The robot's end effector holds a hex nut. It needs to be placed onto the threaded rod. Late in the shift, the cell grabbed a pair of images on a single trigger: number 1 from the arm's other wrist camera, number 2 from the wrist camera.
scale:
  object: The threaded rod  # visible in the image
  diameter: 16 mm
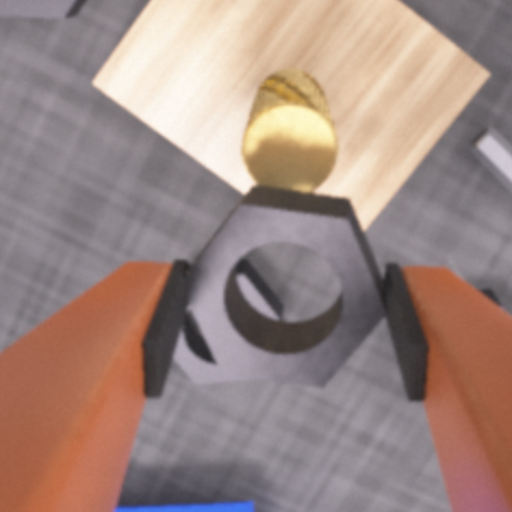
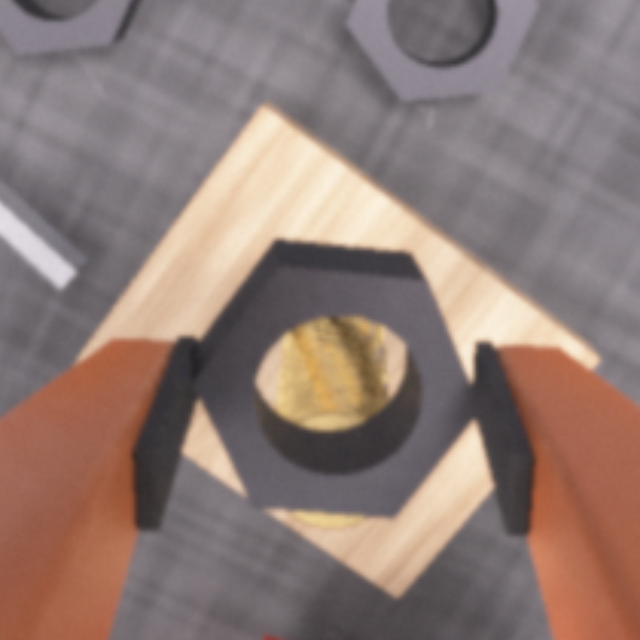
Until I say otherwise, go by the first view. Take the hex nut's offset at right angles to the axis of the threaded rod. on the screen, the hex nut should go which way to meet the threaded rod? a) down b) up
b

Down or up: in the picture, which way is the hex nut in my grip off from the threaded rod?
down

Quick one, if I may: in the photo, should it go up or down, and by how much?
Up, 17 mm

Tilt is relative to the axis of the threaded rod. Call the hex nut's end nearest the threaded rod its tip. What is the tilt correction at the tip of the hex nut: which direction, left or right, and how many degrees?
Left, 5°

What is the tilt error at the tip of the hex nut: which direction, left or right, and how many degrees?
Right, 5°
